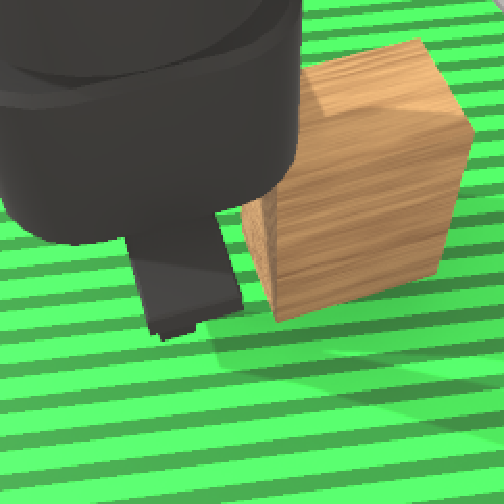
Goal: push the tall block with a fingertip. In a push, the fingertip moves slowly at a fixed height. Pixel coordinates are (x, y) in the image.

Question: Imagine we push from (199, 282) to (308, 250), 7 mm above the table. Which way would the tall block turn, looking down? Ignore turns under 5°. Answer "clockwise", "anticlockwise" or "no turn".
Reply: no turn
